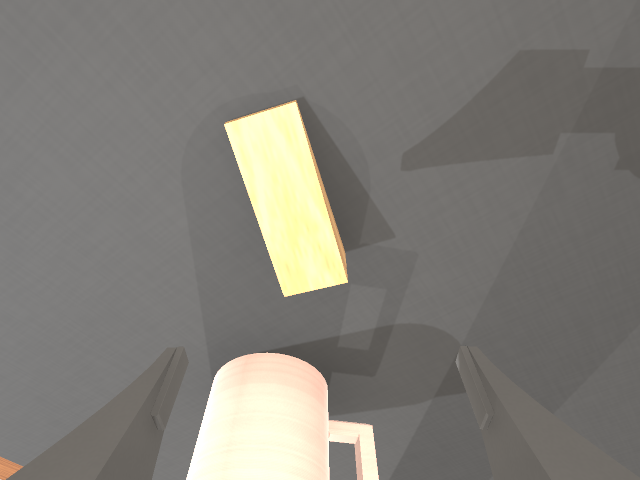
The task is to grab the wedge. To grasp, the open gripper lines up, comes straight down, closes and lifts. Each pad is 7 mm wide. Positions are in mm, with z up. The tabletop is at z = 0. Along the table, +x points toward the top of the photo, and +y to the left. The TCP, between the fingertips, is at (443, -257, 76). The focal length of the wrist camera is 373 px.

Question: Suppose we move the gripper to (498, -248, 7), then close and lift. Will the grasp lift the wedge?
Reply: No.
